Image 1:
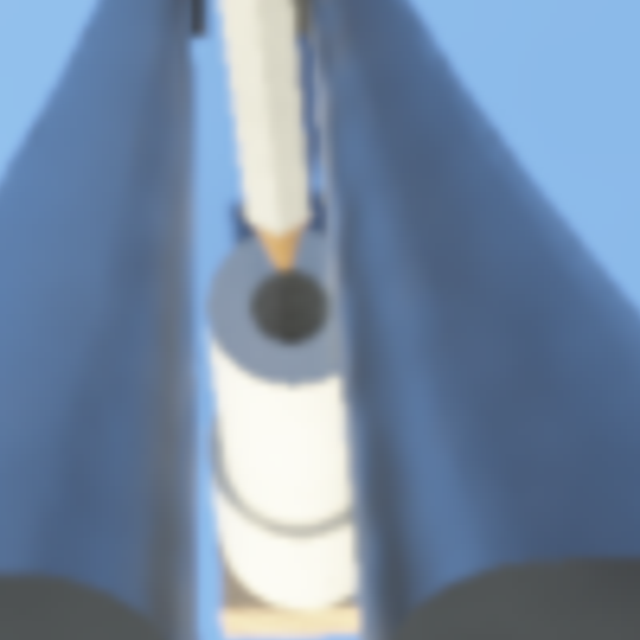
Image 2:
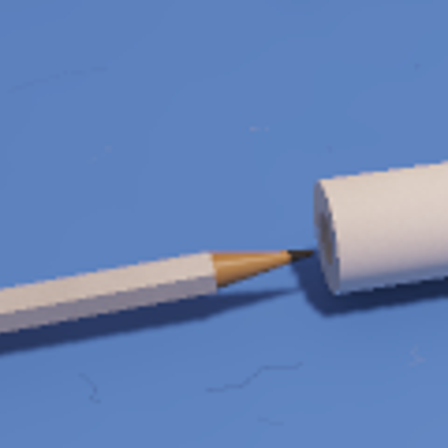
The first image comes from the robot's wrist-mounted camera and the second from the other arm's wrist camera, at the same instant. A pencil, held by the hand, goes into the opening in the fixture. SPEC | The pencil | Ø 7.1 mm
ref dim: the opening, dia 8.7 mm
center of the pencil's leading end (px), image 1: (285, 277)
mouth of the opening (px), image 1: (290, 306)
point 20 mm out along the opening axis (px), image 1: (285, 223)
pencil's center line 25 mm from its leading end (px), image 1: (273, 162)
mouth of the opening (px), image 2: (325, 237)
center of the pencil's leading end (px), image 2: (313, 252)
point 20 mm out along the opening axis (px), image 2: (201, 256)
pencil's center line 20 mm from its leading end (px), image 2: (189, 275)
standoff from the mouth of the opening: 2 mm
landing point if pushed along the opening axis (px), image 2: (326, 250)
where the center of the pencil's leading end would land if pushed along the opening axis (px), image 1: (285, 286)

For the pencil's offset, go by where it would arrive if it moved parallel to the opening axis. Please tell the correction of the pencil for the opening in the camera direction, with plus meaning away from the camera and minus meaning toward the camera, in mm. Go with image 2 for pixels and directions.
-1 mm

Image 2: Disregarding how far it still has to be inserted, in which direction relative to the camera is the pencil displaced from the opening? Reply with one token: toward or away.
away

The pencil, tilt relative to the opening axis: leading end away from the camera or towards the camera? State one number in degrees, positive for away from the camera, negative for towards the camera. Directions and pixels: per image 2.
0.0

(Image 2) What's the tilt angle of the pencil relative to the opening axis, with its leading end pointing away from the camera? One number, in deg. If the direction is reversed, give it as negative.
0.0

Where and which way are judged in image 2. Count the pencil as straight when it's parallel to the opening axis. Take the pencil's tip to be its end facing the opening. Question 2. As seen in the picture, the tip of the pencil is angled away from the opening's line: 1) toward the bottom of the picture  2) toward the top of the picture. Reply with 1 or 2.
2
